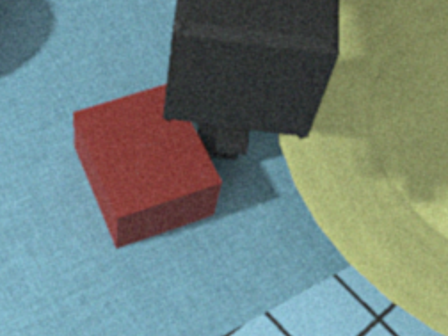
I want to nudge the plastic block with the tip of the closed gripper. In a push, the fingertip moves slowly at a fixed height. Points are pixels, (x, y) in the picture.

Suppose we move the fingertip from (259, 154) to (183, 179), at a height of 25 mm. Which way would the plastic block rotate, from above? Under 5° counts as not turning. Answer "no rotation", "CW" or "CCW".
CW
